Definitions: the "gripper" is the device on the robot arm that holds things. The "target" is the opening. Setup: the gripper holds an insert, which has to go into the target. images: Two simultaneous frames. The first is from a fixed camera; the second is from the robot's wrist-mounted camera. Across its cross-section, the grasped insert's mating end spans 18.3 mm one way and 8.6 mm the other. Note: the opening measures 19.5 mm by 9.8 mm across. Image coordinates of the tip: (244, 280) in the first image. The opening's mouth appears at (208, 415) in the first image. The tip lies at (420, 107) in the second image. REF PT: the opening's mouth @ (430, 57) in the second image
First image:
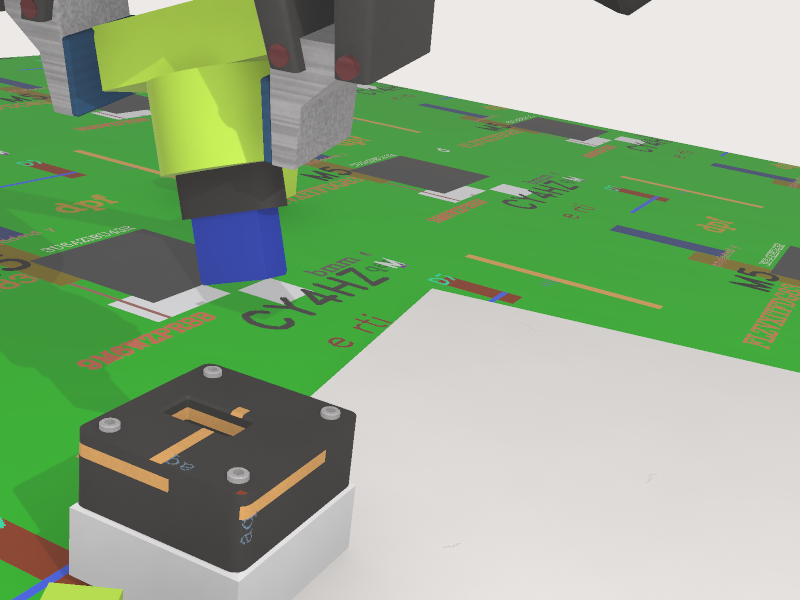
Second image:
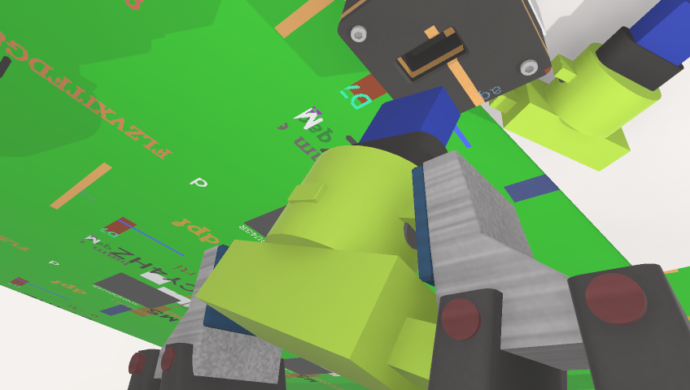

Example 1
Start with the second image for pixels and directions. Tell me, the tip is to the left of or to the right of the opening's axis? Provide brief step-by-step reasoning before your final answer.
Tip at (420, 107), opening at (430, 57)
Gap along the axis ≈ 32.6 mm
Pushed straight in, it lands at (424, 34)
Its miss has a component of 6.7 px left
Scale that way ≈ 3.43 px/mm
Offset = 6.7 / 3.43 = 2.0 mm
=> Left
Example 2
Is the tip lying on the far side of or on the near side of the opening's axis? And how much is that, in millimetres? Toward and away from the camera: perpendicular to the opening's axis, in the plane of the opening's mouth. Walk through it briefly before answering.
The second image: tip at (420, 107), opening at (430, 57)
The first image: tip at (244, 280), opening at (208, 415)
Let g be the gap along the axis, d the offset away from the second image's camera, and s the offset to the right in the second image
s ≈ -2.0 mm
In the second image it looks 11.3 mm out along the axis: 0.54 g + 0.84 d + 0.01 s = 11.3
In the first image it looks 31.1 mm out along the axis: 0.89 g - 0.16 d - 0.43 s = 31.1
Solving: g = 32.6 mm, d = -7.5 mm
=> Near side, 7.5 mm
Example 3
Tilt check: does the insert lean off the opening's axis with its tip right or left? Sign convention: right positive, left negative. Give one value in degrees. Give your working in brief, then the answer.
Tip at (420, 107)
50 mm back along its center line: (320, 288)
If it were straight, that would be at (410, 302)
The difference has a component of 93.8 px left
At about 5.63 px/mm, that's 93.8 / 5.63 = 16.7 mm
Its back end leans asin(16.7 / 50) = 20° that way, so its tip points right
=> 20
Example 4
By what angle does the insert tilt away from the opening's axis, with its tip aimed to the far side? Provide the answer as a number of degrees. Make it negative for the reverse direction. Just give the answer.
-6
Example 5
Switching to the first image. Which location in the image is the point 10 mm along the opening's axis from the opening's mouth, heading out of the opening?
(210, 376)
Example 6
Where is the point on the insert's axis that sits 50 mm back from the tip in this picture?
(211, 59)
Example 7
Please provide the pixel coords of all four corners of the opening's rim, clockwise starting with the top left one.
(161, 410), (187, 396), (254, 420), (229, 435)
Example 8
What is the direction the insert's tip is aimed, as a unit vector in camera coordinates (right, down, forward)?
[0.13, 0.99, 0.10]
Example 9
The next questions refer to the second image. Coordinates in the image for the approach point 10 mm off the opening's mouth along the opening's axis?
(429, 77)
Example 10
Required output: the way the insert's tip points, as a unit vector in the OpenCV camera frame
[0.46, -0.78, 0.44]
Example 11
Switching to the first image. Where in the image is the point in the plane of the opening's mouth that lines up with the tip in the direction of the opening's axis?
(235, 407)
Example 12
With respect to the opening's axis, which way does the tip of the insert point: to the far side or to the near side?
Near side
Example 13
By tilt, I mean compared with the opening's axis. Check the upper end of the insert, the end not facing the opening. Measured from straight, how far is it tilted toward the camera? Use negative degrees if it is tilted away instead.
-16°
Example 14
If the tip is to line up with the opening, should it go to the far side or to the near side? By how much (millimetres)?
Near side, 4.7 mm
